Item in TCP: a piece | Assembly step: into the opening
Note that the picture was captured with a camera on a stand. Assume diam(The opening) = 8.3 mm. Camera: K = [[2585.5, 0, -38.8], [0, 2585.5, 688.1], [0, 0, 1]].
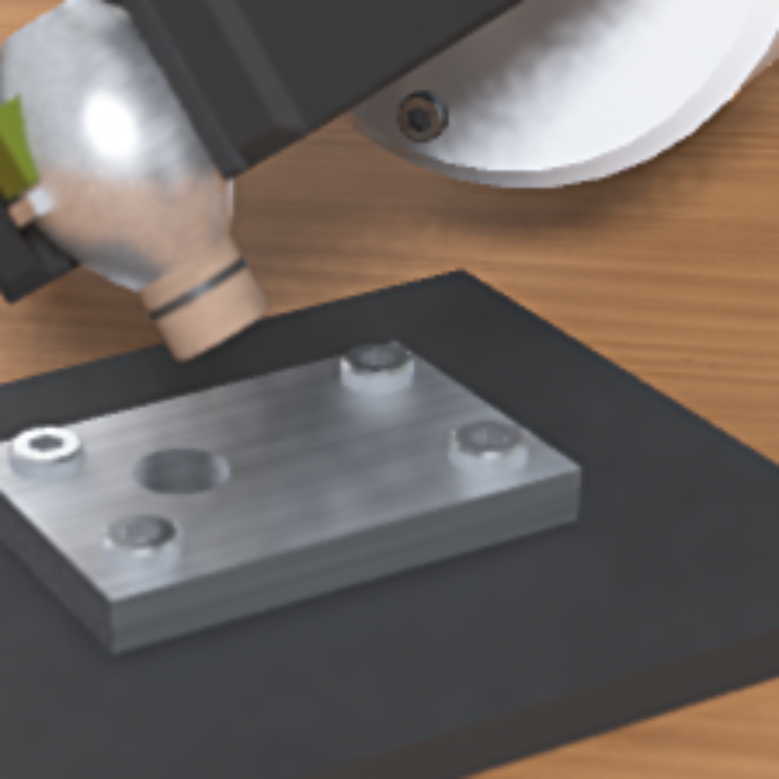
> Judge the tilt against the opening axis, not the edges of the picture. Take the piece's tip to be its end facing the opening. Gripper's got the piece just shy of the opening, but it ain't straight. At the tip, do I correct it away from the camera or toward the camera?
Away
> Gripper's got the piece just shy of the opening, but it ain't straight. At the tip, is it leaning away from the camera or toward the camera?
Toward
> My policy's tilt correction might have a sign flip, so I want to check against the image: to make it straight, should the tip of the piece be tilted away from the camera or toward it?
The tip should be tilted away from the camera.
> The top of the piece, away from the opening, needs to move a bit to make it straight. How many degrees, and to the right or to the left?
29° to the right
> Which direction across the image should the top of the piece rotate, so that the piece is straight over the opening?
Right
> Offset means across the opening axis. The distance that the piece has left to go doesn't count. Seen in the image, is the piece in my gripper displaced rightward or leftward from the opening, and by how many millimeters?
Rightward, 3.5 mm
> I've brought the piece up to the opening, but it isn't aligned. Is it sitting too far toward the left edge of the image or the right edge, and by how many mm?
The right edge, 3.5 mm
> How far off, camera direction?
17.8 mm too close to the camera.
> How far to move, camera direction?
17.8 mm away from the camera.
